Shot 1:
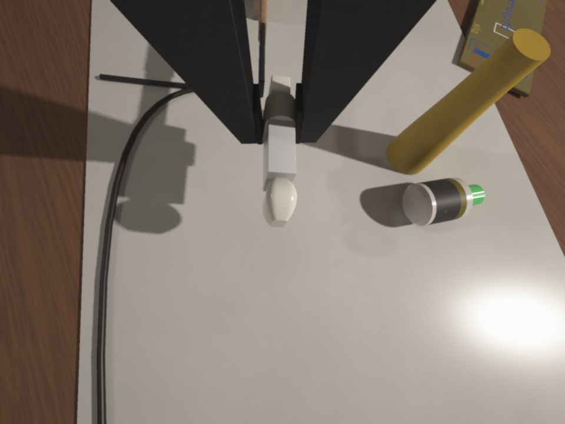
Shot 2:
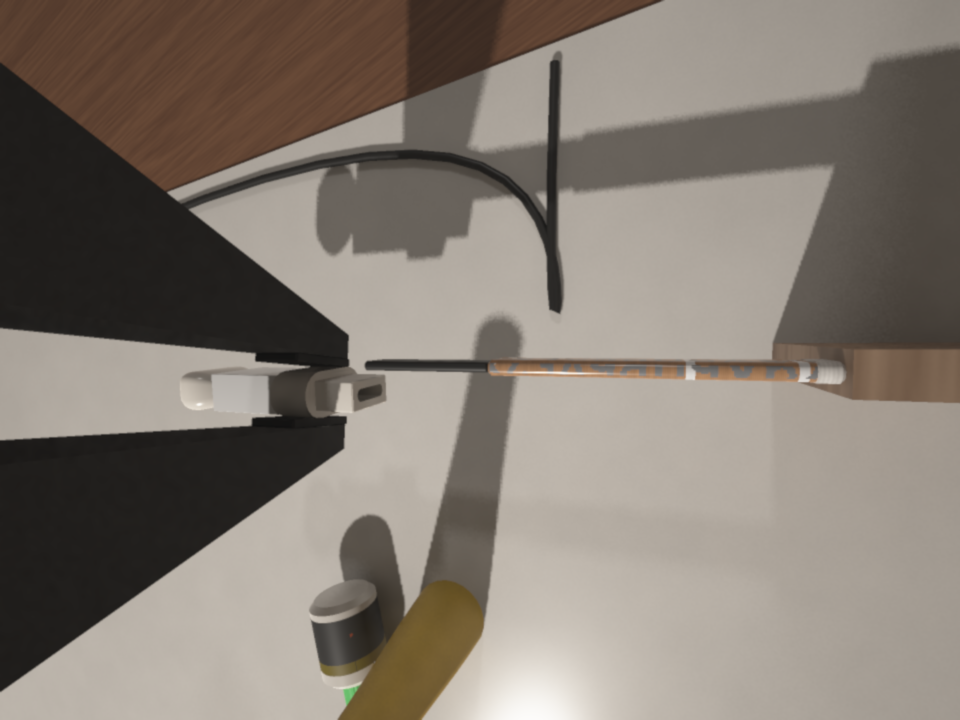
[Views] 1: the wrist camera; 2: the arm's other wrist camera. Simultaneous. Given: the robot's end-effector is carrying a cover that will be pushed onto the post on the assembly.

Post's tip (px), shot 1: x=261, y=90
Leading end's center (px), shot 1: x=278, y=89
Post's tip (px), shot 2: x=374, y=364
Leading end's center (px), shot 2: x=370, y=392
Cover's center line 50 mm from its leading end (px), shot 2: x=221, y=387
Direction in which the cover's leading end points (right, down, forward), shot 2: [0.94, 0.01, -0.33]
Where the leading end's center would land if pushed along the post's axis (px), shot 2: x=371, y=392
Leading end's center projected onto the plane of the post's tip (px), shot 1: x=278, y=89
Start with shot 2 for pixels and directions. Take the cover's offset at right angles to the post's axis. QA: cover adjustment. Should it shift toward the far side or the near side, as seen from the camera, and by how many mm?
Far side, 1 mm
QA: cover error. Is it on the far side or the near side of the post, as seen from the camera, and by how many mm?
Near side, 1 mm
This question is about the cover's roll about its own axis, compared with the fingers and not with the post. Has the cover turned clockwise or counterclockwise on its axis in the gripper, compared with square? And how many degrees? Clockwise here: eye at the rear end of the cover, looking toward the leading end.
Clockwise, 9°
